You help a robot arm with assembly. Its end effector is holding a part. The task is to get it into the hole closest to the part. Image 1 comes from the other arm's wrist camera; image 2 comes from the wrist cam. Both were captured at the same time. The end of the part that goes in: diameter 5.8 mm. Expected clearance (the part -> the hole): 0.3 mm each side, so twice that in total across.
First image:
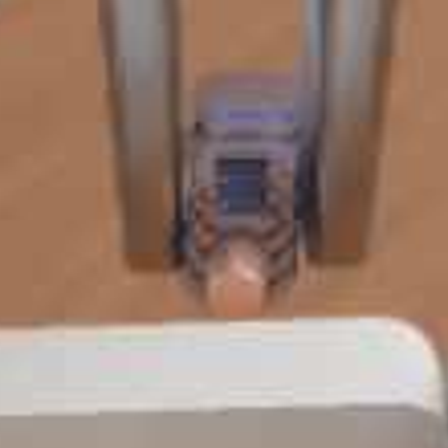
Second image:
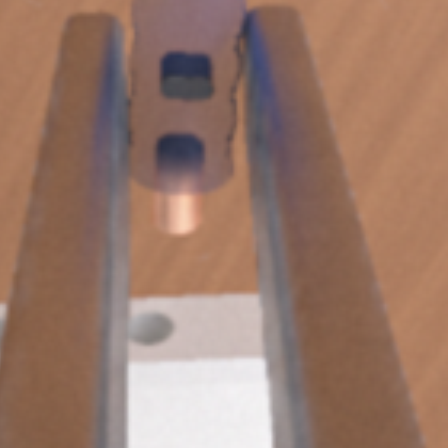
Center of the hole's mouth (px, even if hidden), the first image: [202, 387]
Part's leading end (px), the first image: [234, 295]
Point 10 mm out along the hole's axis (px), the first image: [198, 332]
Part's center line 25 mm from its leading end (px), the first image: [244, 195]
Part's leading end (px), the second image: [175, 220]
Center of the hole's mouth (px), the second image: [149, 328]
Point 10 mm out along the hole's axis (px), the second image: [145, 265]
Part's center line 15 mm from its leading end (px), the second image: [182, 111]
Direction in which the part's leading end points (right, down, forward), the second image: [-0.06, 0.89, 0.45]
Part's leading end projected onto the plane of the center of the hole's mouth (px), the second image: [180, 327]
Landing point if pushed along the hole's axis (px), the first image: [243, 384]
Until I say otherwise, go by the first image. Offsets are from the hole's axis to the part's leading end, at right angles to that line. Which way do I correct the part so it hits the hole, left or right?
left
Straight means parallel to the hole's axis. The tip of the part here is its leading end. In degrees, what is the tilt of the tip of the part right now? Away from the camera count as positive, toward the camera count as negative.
-4°
